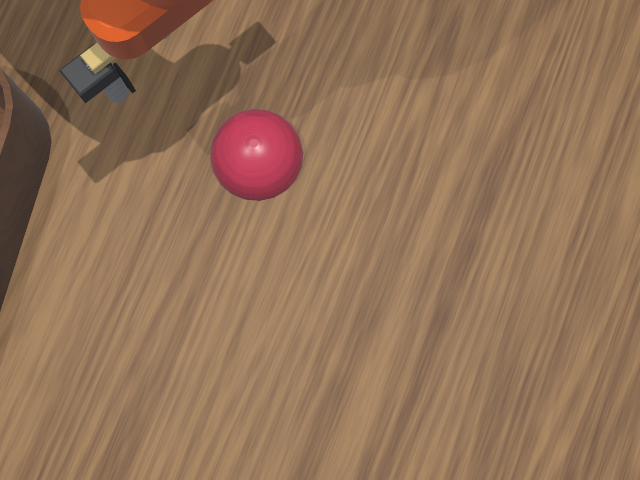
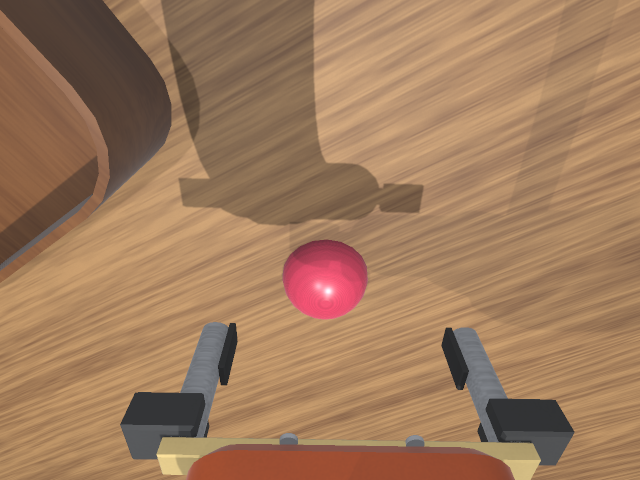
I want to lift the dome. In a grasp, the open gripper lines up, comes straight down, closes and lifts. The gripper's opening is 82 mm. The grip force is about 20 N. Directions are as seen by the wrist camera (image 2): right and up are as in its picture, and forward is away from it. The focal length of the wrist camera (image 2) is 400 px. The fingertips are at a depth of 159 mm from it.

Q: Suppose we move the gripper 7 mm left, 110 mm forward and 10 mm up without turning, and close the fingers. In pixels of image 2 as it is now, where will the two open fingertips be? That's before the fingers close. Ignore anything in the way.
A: [260, 279] and [382, 281]

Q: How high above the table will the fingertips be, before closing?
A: 3 mm

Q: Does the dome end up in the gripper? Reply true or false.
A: true
